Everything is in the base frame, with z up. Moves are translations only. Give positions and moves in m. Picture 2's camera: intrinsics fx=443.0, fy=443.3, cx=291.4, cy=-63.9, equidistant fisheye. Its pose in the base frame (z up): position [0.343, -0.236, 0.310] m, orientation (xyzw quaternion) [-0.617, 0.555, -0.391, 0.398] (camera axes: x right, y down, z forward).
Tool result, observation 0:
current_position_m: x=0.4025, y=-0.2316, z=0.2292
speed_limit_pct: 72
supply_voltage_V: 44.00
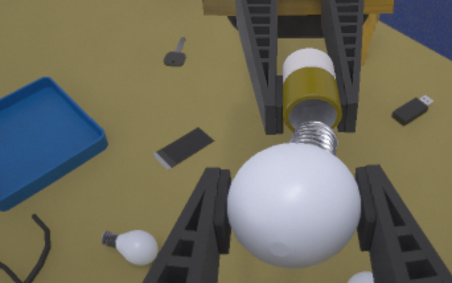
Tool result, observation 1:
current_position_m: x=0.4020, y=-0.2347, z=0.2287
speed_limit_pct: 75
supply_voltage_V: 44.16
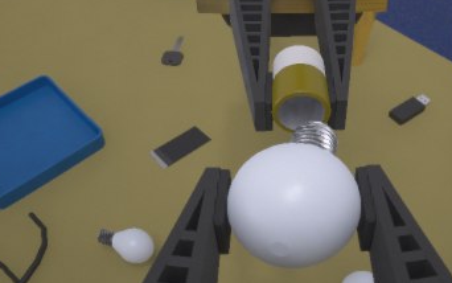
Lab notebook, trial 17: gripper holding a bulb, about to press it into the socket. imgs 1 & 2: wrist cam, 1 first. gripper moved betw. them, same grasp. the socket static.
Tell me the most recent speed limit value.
75%
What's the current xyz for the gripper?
x=0.4020, y=-0.2347, z=0.2287
